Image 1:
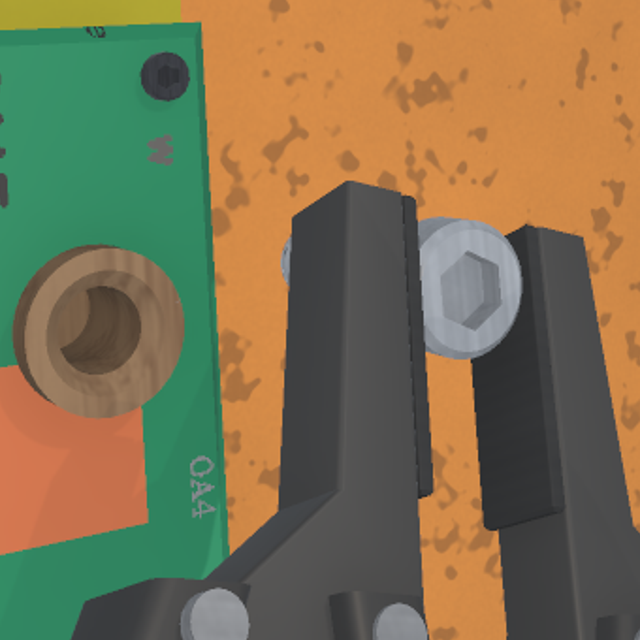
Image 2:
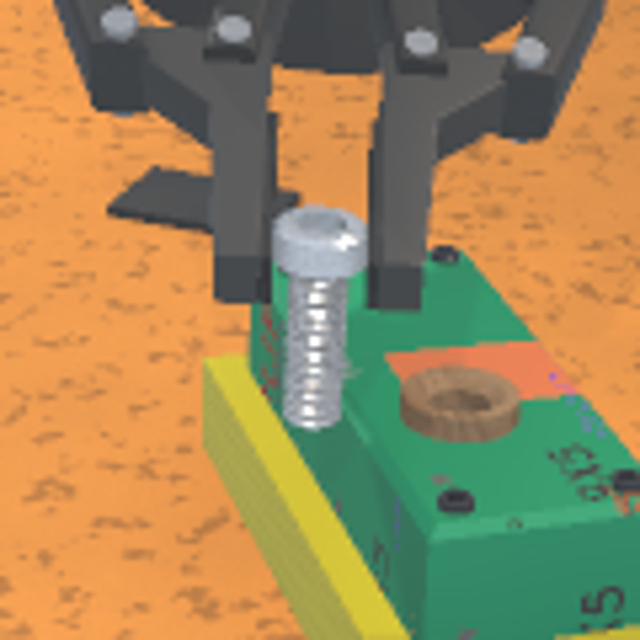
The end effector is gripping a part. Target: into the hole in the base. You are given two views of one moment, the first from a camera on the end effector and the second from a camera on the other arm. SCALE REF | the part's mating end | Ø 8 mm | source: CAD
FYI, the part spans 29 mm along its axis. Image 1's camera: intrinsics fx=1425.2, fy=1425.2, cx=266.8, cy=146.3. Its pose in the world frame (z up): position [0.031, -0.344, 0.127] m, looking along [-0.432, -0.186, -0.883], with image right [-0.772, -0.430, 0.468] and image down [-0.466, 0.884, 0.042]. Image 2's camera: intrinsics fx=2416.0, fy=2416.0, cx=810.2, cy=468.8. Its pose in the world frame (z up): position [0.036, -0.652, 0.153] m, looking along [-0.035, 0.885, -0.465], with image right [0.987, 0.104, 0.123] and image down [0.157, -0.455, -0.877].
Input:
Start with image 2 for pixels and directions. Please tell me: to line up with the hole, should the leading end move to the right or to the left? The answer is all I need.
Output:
Right

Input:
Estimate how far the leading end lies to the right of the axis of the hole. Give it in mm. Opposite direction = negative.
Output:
-20

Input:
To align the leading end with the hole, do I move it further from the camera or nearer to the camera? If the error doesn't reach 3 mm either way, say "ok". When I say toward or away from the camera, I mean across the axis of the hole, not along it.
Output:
Further

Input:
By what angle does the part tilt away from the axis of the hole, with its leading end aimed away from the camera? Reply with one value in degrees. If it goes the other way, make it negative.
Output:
+1

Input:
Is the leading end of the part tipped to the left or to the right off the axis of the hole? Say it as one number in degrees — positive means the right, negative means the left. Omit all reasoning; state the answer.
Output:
-1

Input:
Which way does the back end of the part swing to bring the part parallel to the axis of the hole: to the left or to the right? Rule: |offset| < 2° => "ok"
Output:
ok
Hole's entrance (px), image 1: x=106, y=333
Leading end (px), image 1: x=311, y=260
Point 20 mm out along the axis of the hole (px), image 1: x=191, y=369
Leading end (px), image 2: x=312, y=415
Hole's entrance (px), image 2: x=461, y=392
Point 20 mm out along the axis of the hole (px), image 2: x=469, y=264
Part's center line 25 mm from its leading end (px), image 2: x=320, y=249
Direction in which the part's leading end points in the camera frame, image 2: [-0.14, 0.87, 0.48]
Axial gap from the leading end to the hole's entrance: 1 mm
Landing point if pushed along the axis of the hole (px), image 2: x=312, y=424
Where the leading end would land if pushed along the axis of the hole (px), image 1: x=305, y=259
